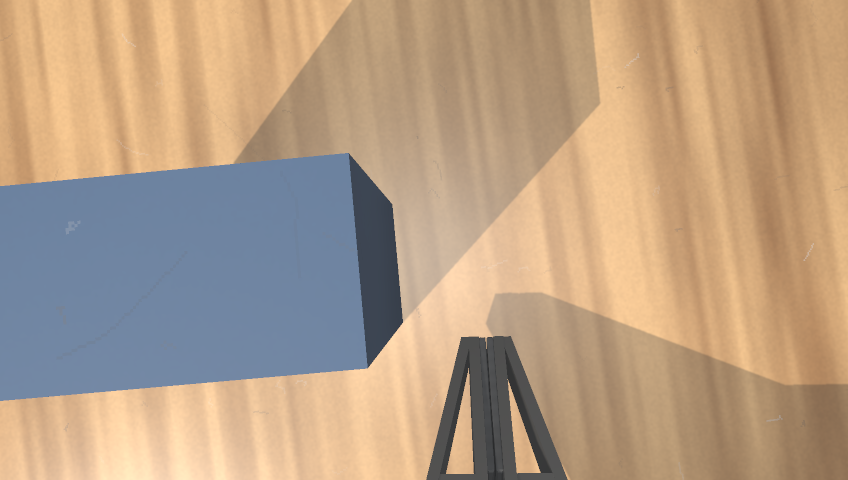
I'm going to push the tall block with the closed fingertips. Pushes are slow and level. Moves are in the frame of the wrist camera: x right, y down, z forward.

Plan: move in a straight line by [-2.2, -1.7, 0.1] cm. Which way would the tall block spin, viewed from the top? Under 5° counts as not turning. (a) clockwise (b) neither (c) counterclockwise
c
